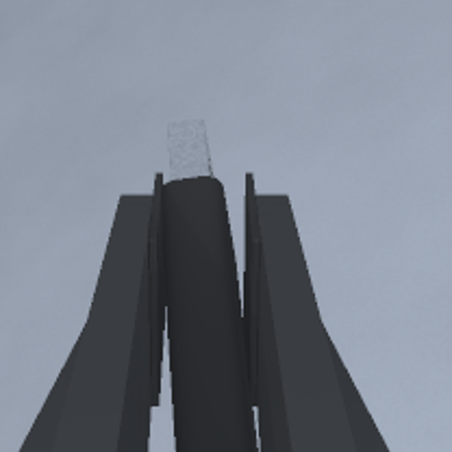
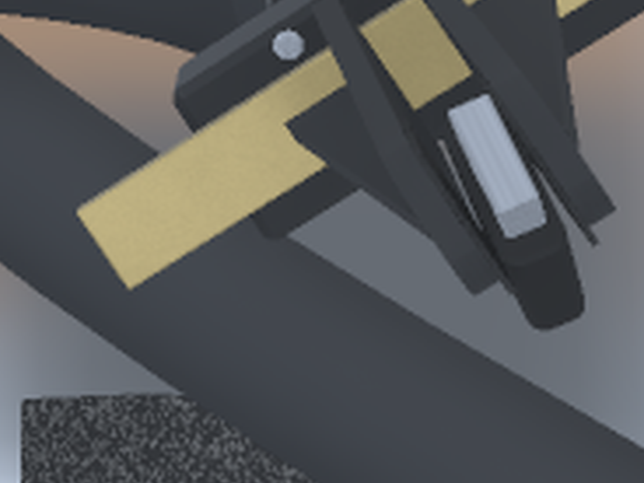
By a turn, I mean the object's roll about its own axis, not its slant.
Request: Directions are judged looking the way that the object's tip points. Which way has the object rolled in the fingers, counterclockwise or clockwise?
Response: Counterclockwise

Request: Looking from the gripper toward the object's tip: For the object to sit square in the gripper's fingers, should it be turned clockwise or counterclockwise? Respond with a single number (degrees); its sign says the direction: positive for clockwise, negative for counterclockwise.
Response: +7

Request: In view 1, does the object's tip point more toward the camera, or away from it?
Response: Away

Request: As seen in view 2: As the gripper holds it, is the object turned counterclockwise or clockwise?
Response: Clockwise

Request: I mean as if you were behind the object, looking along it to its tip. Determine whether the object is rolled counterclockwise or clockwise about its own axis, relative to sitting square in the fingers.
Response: Counterclockwise
